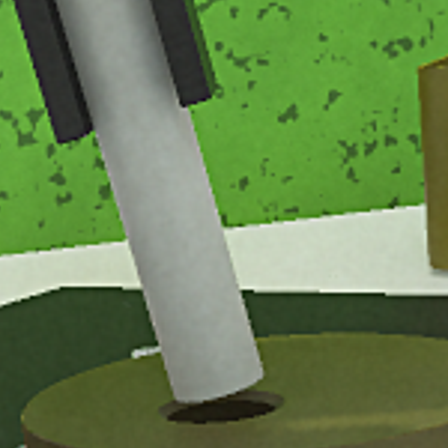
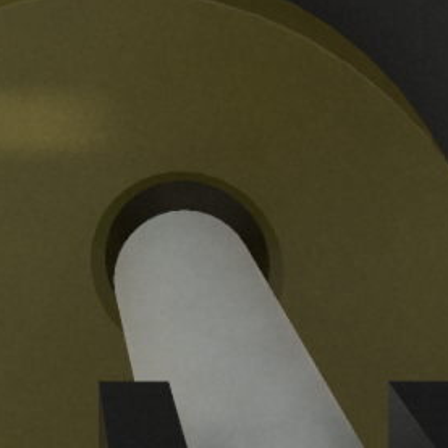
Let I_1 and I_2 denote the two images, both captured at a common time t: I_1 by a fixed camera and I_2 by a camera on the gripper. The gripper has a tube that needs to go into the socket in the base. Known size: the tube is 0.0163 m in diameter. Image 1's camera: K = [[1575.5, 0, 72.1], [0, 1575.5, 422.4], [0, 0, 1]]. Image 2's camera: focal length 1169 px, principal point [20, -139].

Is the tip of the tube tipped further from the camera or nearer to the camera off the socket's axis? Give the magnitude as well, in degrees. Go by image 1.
0.9° further

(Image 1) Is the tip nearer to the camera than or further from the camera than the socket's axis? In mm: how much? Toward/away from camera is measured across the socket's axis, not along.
0.3 mm further

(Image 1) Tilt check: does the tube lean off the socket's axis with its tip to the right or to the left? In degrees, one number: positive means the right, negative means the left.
10.6

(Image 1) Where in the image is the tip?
[219, 385]

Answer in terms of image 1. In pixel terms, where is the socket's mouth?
[220, 406]

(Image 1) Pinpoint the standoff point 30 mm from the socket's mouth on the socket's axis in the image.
[205, 238]

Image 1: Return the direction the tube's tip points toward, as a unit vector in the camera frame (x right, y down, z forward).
[0.29, 0.93, 0.24]

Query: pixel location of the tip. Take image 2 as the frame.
[184, 280]

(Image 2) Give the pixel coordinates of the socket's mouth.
[185, 266]

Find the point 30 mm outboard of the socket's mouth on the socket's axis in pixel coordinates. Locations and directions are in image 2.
[171, 384]

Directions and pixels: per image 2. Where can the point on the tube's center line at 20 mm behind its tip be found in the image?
[212, 352]

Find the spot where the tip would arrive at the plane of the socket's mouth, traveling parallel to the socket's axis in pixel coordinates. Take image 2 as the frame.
[185, 268]

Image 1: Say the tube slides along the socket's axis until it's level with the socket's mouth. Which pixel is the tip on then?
[221, 405]

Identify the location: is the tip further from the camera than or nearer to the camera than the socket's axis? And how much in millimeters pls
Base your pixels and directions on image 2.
0.3 mm further
